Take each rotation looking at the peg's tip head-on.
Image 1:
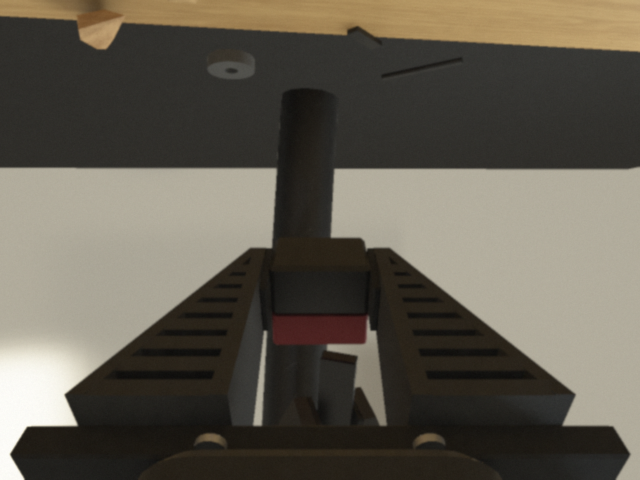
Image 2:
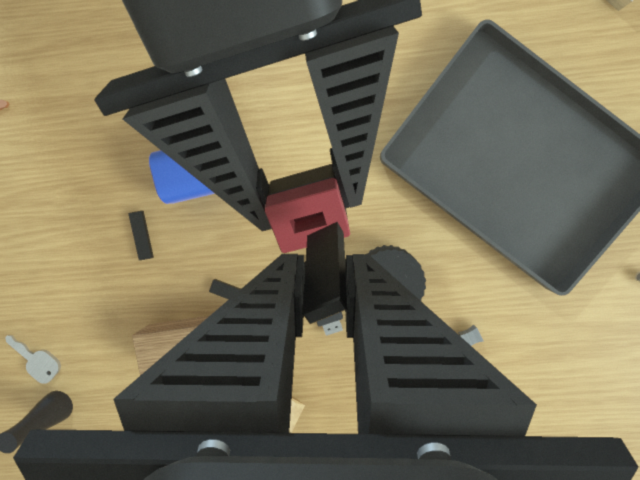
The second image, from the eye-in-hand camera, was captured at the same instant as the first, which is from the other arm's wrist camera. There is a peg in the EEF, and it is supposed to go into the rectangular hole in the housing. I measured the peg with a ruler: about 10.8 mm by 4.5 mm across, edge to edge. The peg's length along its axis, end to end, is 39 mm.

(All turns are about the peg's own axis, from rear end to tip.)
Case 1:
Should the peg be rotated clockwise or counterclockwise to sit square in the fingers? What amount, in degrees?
counterclockwise, 29°
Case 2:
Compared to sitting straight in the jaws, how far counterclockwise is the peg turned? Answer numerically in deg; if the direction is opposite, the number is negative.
-29
